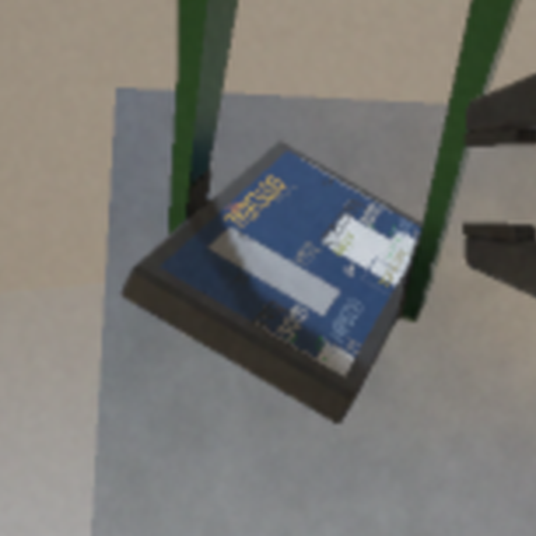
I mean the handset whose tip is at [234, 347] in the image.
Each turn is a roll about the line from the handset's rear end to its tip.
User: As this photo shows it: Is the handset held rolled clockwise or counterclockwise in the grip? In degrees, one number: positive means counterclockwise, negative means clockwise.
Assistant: -16
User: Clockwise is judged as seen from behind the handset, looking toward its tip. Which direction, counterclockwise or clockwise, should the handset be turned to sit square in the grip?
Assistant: clockwise
